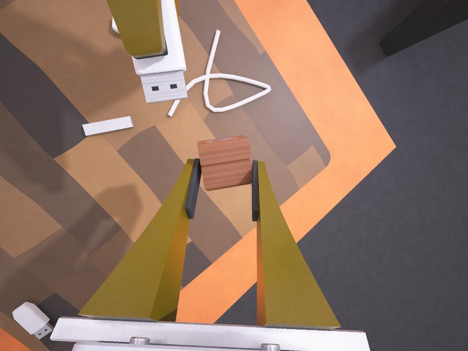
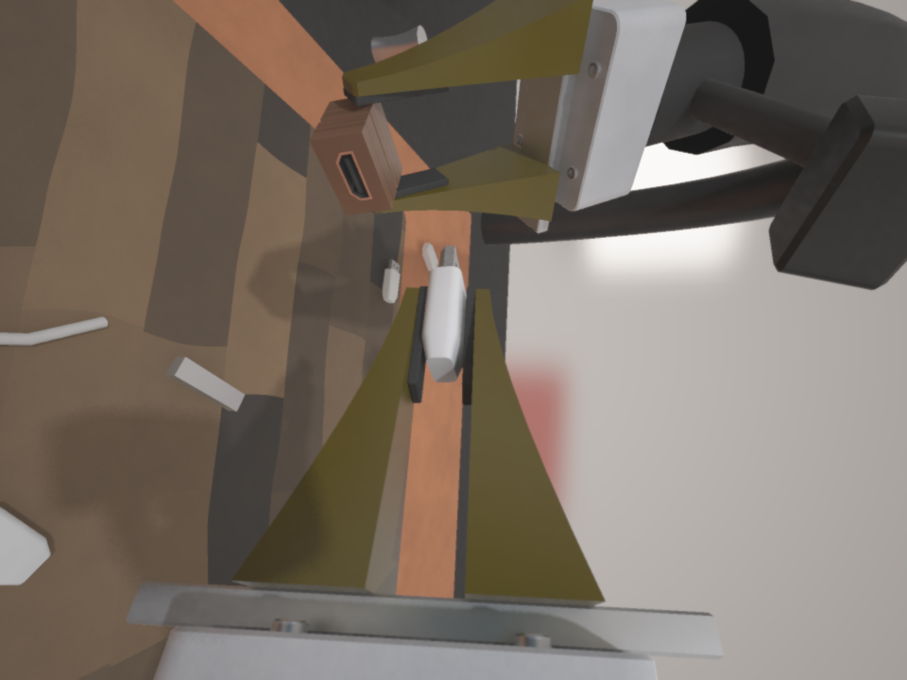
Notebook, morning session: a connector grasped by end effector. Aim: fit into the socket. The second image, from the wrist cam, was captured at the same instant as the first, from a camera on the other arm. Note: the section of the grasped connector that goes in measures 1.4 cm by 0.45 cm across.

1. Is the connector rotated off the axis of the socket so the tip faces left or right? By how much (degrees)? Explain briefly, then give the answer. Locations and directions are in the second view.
Tip at [451, 263]
30 mm back along its center line: [444, 347]
If it were straight, that would be at [440, 347]
The difference has a component of 3.5 px right
At about 3.92 px/mm, that's 3.5 / 3.92 = 0.9 mm
Its rear end leans asin(0.9 / 30) = 2° that way, so its tip points left
Answer: 2° left
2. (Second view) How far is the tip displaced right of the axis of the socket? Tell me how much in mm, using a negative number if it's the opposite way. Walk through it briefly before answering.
Tip at [451, 263], socket at [353, 177]
Gap along the axis ≈ 19.5 mm
Pushed straight in, it lands at [456, 220]
Its miss has a component of 110.7 px right
Scale that way ≈ 3.32 px/mm
Offset = 110.7 / 3.32 = 33.3 mm
Answer: 33.3
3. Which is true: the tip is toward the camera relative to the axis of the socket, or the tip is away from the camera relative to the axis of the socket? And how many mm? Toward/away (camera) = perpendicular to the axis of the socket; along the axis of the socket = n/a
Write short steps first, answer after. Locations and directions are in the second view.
The second view: tip at [451, 263], socket at [353, 177]
The first view: tip at [168, 100], socket at [221, 139]
Let g be the gap along the axis, d the offset away from the second view's camera, and s the offset to the right in the second view
s ≈ 33.4 mm
In the second view it looks 9.9 mm out along the axis: 0.6 g + 0.78 d - 0.16 s = 9.9
In the first view it looks 15.9 mm out along the axis: 0.99 g + 0.05 d - 0.11 s = 15.9
Solving: g = 19.5 mm, d = 4.5 mm
Answer: 4.5 mm away
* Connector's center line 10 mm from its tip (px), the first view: [161, 70]
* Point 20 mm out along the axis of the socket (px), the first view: [216, 98]
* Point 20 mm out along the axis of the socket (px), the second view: [336, 220]
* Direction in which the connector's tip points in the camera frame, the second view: [0.05, -0.82, 0.58]
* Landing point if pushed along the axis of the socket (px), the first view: [178, 154]
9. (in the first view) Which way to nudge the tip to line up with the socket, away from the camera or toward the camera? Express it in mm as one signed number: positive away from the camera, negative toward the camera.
27.5
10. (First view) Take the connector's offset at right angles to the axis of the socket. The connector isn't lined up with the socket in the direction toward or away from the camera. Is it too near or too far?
Too near
